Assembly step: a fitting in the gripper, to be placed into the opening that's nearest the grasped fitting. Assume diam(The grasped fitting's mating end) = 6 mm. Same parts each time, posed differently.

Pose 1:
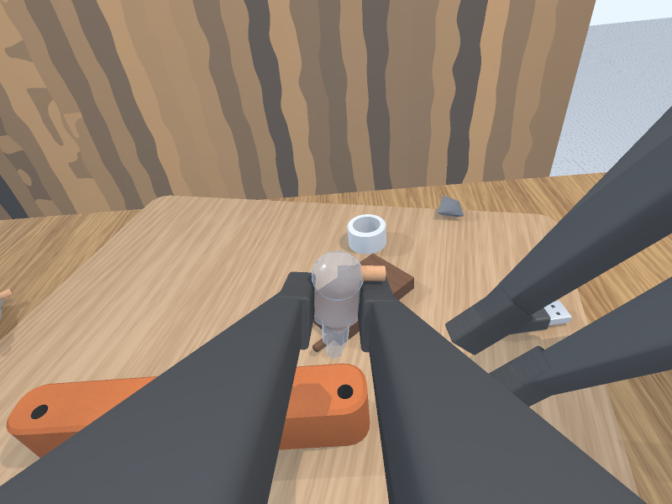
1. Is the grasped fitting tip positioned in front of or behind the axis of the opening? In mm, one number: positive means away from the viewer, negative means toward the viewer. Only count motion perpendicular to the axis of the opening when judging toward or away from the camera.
+1
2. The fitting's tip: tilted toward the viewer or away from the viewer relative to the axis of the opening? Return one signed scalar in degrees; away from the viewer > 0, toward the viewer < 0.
+4
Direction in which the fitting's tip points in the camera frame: [-0.03, 0.74, 0.67]

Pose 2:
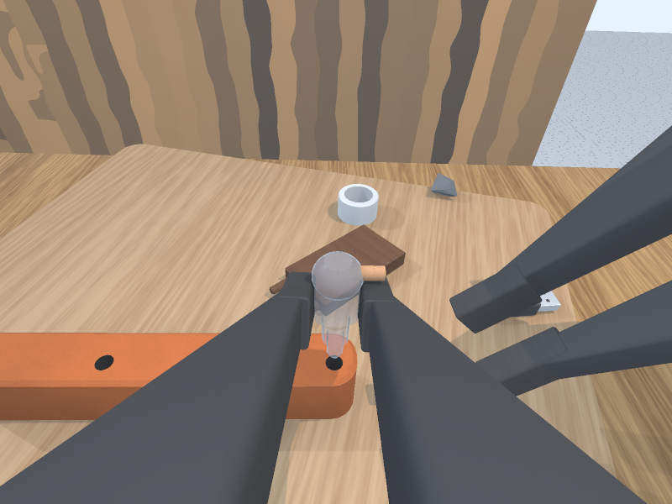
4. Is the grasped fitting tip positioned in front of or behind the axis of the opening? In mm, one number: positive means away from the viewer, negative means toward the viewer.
0
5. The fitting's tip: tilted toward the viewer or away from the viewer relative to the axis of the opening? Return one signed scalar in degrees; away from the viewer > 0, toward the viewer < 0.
0
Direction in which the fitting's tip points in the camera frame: [-0.03, 0.74, 0.67]

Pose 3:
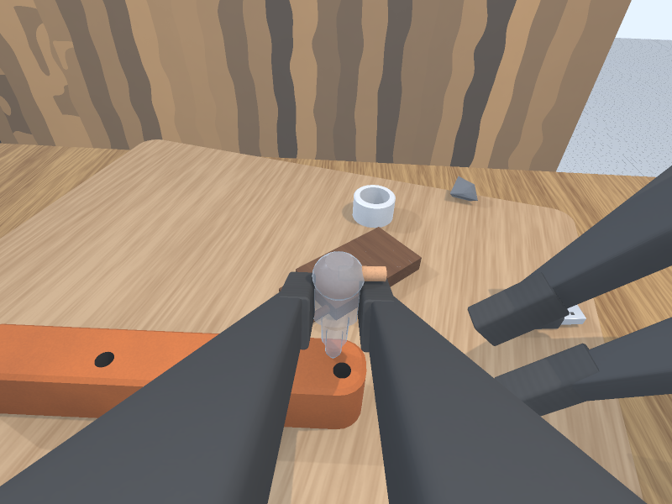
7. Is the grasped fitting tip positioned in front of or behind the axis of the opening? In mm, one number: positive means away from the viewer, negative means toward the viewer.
+6
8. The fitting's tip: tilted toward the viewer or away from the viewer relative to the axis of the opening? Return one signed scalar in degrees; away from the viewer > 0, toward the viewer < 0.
0
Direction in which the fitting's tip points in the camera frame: [-0.04, 0.74, 0.67]

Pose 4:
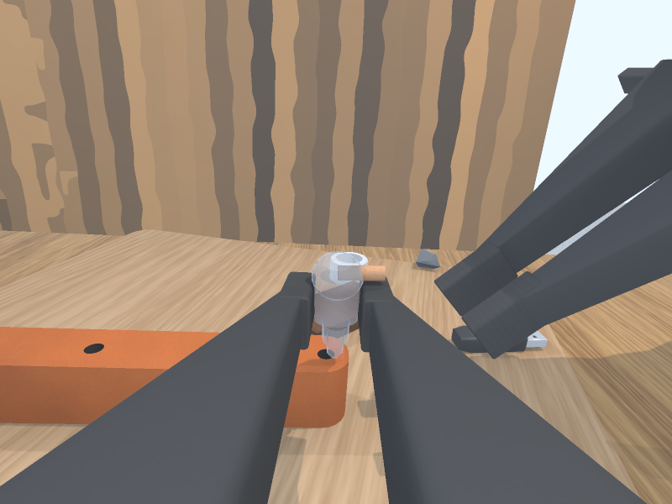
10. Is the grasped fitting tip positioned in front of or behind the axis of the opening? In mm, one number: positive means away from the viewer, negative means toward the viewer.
-3
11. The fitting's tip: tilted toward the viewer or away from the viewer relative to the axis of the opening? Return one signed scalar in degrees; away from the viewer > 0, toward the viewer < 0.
+21
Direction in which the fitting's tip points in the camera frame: [-0.03, 0.74, 0.67]
